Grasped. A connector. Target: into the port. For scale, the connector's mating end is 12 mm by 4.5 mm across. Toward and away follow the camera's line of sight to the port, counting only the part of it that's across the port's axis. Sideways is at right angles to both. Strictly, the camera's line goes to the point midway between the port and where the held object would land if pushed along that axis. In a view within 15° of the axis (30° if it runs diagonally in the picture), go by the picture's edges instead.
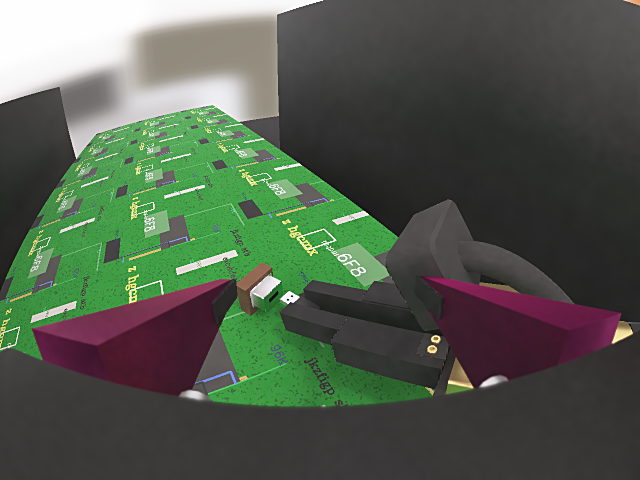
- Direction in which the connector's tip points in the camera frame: [-0.82, -0.38, 0.43]
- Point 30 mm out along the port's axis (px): (302, 311)
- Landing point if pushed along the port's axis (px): (273, 290)
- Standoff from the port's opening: 12.0 mm
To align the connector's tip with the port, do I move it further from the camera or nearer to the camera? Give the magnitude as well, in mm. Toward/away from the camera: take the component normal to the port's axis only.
5.9 mm further
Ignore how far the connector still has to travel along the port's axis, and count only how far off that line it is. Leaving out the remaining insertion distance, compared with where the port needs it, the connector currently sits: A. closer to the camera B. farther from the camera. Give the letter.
A
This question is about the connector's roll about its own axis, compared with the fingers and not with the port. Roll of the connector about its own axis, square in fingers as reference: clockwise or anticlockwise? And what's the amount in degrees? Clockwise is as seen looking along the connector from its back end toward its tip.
Can't tell exactly from this view: probably between 25° clockwise and 8° anticlockwise. A closer look or another angle would help.
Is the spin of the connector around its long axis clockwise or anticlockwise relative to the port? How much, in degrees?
Can't tell exactly from this view: probably between 31° clockwise and 1° anticlockwise. A closer look or another angle would help.
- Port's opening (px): (273, 296)
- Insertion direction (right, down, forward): [-0.85, -0.33, 0.42]
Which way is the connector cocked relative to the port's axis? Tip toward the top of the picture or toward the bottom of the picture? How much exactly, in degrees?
4° up
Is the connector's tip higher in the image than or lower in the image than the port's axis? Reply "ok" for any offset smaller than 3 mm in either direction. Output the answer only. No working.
Higher
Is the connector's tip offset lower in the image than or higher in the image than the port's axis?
Higher
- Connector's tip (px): (284, 296)
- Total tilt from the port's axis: 4°
